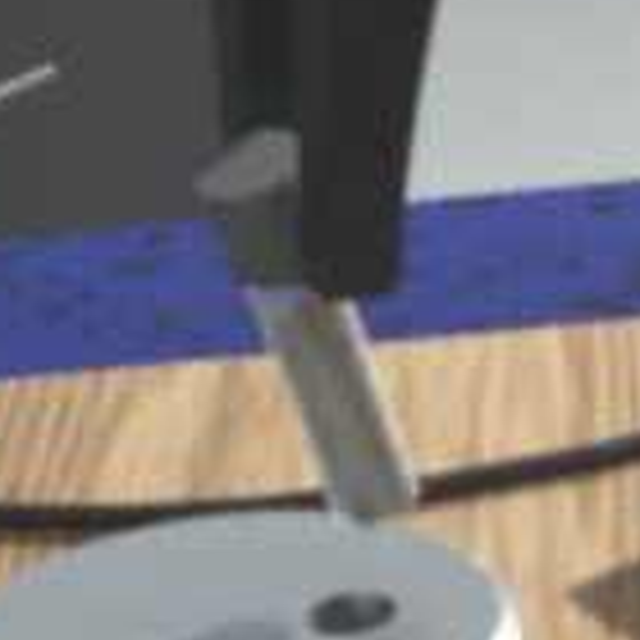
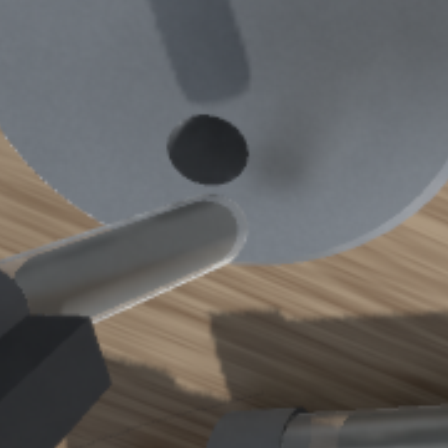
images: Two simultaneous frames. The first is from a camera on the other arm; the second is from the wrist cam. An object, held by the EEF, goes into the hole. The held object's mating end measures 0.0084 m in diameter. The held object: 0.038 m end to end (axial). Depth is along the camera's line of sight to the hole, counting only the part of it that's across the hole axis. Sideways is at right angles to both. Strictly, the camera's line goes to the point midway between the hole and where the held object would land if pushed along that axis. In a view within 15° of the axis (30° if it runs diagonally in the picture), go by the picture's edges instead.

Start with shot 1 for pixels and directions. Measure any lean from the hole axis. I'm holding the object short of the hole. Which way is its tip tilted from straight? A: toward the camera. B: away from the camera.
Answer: B
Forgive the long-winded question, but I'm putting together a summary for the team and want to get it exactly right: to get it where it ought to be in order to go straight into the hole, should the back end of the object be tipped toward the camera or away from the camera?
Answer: Away
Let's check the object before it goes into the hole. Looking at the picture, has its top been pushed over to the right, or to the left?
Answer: Left
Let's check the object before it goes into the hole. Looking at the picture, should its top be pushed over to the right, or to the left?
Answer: Right
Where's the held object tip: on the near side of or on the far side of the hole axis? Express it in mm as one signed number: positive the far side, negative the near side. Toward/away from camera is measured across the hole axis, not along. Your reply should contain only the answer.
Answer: +6.1
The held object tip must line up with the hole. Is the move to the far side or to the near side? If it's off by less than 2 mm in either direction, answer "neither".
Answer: Near side
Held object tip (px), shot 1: [377, 507]
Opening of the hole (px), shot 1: [350, 613]
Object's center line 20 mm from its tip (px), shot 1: [314, 336]
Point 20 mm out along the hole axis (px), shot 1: [318, 417]
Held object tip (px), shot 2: [214, 228]
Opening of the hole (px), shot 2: [207, 150]
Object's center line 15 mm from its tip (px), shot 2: [106, 270]
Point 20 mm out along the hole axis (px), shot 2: [91, 234]
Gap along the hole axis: 7.6 mm
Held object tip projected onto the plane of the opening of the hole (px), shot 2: [250, 197]
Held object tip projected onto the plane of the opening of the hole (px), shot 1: [388, 579]
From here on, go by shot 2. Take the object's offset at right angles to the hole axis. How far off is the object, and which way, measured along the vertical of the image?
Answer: 7.3 mm toward the bottom
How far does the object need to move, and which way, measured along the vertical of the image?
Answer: 7.3 mm toward the top
